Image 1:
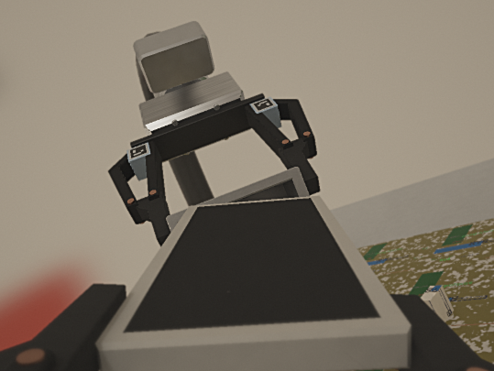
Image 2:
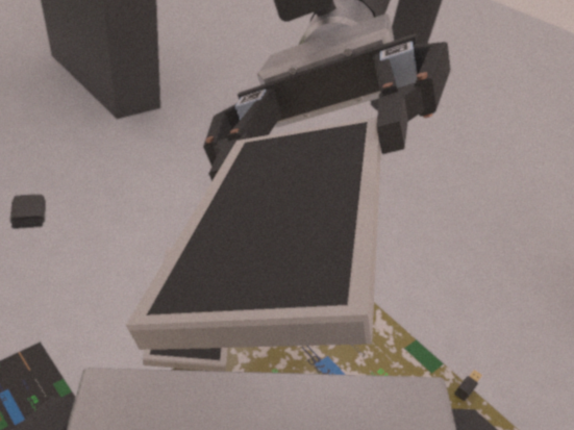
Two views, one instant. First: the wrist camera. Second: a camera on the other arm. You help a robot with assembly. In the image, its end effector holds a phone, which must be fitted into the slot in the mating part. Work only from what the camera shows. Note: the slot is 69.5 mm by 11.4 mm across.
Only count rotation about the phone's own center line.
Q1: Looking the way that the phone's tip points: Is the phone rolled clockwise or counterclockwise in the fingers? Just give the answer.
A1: Counterclockwise
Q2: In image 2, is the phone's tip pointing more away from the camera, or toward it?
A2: Toward
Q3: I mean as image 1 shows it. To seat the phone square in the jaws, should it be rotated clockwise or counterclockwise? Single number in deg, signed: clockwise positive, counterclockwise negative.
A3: +6
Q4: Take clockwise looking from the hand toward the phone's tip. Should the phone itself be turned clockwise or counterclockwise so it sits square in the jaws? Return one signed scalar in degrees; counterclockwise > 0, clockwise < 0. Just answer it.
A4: -6
